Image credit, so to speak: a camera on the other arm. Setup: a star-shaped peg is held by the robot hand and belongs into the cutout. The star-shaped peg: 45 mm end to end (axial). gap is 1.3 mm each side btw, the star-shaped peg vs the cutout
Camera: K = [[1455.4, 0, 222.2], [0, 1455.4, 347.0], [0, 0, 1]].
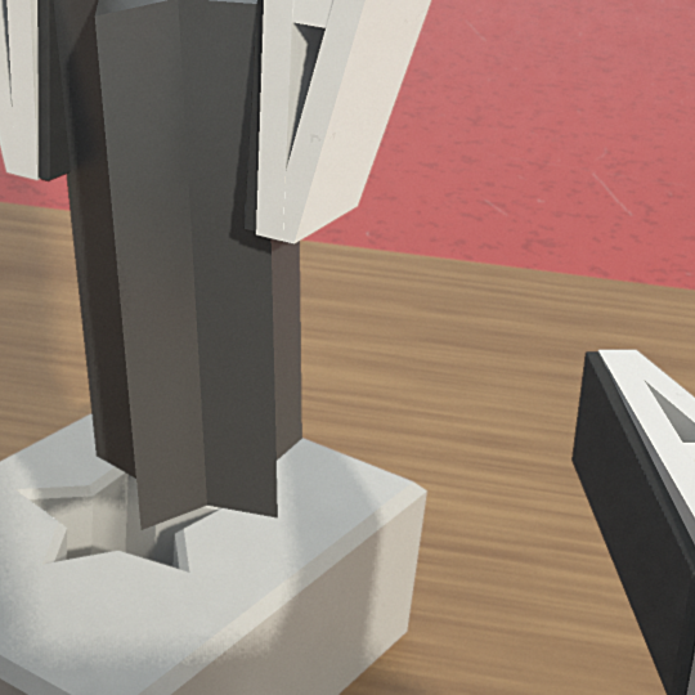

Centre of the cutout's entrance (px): (122, 514)
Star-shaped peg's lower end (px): (202, 467)
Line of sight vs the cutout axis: 58.0 degrees
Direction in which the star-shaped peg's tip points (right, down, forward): [0.04, 0.84, 0.54]
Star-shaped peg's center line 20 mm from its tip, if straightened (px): (215, 259)
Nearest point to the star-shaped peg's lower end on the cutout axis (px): (131, 294)
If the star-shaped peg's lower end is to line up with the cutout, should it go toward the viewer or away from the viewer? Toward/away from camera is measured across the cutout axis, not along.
Away
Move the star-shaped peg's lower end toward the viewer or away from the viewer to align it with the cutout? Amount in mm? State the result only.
Away, 38.1 mm
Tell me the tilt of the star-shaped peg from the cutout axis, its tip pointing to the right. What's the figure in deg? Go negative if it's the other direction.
6.0
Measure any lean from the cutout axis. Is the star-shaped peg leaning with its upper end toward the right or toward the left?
Its upper end is leaning toward the left.
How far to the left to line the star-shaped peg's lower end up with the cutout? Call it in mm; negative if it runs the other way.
7.9
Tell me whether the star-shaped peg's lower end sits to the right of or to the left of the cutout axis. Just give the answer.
Right
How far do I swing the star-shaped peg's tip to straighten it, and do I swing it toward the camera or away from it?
7.1°, toward the camera
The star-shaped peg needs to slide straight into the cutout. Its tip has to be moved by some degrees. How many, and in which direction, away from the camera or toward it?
7.1 degrees, toward the camera.
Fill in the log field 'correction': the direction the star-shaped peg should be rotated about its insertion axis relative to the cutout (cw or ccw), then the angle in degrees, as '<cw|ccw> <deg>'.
cw 5.5
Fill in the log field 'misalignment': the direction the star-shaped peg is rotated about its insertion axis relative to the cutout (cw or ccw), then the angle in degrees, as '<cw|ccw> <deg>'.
ccw 5.5
